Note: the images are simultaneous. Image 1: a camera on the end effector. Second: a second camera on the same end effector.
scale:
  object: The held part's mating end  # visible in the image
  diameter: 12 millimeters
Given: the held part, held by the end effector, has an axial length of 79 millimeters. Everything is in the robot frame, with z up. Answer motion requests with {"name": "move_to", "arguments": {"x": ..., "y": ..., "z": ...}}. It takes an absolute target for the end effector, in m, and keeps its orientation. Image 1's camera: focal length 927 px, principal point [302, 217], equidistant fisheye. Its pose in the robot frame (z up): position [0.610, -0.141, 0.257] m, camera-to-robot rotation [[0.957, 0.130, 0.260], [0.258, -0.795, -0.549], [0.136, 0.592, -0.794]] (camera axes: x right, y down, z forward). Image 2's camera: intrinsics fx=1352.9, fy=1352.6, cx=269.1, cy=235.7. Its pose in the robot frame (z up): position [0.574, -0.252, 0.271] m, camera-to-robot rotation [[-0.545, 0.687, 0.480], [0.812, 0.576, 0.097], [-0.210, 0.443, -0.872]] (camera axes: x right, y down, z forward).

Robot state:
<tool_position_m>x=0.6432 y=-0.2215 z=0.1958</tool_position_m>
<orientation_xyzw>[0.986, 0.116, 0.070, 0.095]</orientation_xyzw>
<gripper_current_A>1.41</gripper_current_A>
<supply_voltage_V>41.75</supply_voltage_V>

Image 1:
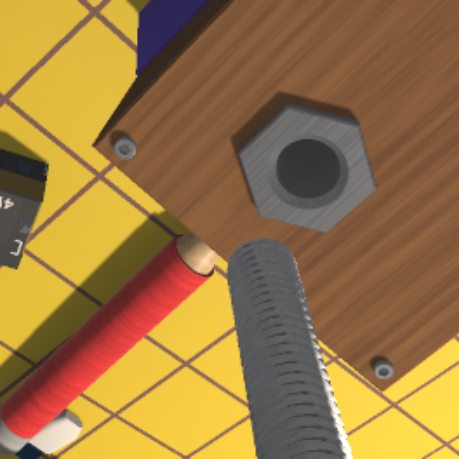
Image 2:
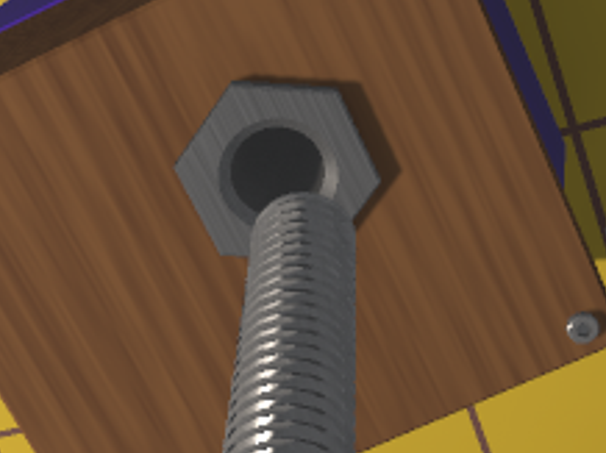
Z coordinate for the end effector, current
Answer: 0.1958 m
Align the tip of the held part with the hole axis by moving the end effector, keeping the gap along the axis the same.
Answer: {"name": "move_to", "arguments": {"x": 0.6492, "y": -0.2199, "z": 0.1969}}
